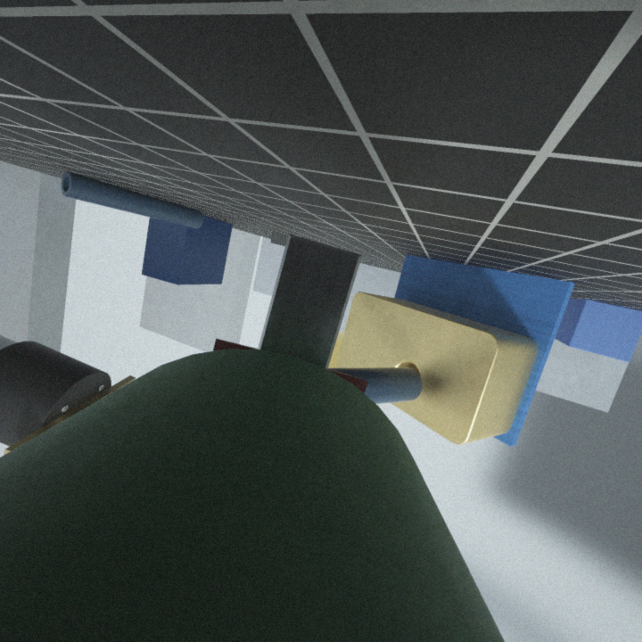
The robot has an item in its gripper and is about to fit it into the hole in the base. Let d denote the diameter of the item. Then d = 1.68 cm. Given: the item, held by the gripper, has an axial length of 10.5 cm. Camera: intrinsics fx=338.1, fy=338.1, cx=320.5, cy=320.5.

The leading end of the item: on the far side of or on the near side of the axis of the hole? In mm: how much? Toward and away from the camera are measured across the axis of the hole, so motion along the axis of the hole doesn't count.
near side, 8.6 mm
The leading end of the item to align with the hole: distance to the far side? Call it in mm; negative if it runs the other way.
8.6
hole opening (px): [406, 377]
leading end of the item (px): [408, 384]
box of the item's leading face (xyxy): [395, 367, 422, 400]
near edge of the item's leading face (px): [422, 383]
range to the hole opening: 19.4 cm
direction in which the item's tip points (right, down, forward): [0.79, 0.08, 0.60]
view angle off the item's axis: 38°
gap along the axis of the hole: 9.6 mm
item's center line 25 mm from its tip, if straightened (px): [374, 385]
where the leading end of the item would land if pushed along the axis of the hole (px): [419, 383]
